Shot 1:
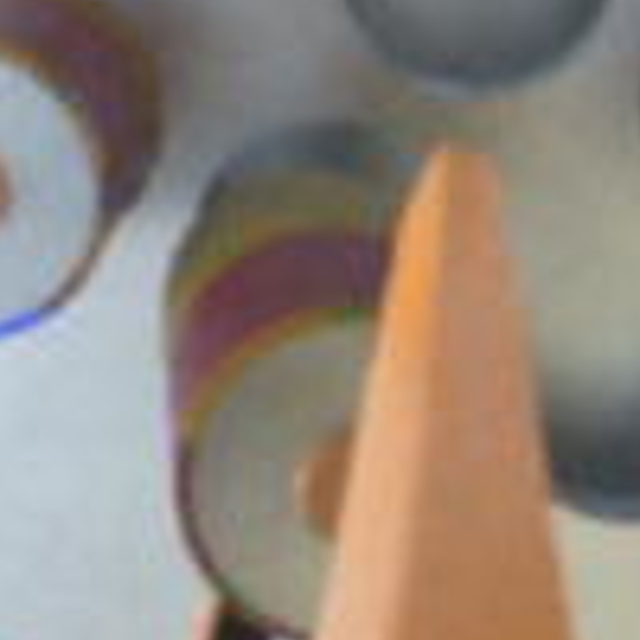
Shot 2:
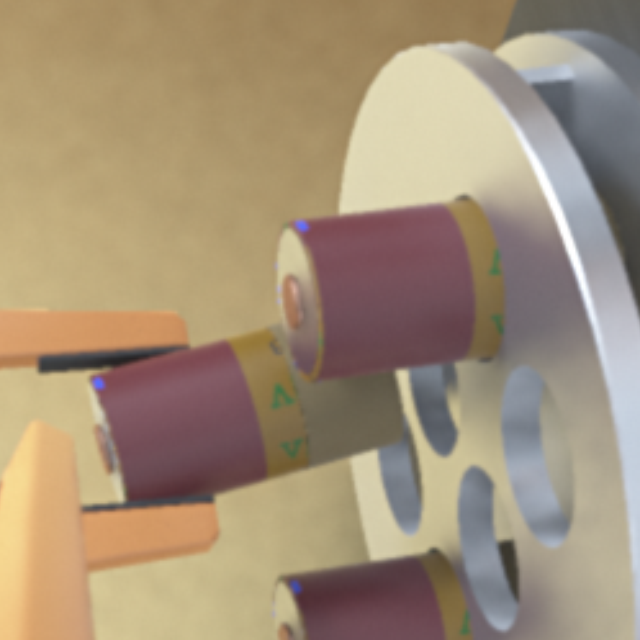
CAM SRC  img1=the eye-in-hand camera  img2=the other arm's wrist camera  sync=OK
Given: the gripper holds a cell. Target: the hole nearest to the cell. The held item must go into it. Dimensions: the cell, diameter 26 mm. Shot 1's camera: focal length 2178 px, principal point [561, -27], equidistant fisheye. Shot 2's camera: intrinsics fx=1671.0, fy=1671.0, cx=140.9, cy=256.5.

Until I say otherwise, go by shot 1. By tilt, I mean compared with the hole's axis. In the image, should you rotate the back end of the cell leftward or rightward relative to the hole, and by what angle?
Leftward, 7°
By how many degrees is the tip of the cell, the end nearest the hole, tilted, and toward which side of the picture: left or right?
7° to the left
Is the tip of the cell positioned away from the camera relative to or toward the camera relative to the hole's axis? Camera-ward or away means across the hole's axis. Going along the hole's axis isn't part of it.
away
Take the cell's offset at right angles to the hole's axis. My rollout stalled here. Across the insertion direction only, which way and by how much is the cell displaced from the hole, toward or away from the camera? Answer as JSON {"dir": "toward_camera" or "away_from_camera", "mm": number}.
{"dir": "away_from_camera", "mm": 2.1}
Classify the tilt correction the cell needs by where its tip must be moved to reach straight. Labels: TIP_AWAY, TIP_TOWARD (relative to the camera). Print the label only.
TIP_TOWARD
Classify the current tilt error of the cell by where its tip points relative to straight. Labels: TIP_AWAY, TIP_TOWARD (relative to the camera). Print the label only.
TIP_AWAY
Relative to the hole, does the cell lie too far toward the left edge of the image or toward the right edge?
It lies too far toward the left edge.
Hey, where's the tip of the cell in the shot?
[303, 307]
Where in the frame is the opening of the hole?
[331, 260]
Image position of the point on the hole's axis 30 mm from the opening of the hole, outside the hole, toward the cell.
[315, 359]
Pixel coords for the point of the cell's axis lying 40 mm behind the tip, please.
[346, 441]
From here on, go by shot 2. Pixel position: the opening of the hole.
[432, 380]
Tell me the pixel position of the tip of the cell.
[378, 371]
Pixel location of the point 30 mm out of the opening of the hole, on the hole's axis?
[268, 403]
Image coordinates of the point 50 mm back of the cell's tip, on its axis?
[107, 448]
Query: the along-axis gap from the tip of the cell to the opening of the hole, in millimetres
9.5 mm
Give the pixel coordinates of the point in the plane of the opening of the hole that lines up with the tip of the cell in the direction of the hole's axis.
[429, 364]
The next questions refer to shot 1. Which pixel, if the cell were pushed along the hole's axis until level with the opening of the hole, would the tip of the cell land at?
[309, 278]
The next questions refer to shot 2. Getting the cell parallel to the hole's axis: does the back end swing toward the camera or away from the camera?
toward
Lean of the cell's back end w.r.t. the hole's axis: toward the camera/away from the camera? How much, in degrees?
away, 3°
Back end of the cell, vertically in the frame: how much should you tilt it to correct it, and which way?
8°, up
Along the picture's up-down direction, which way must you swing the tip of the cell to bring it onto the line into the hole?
Downward
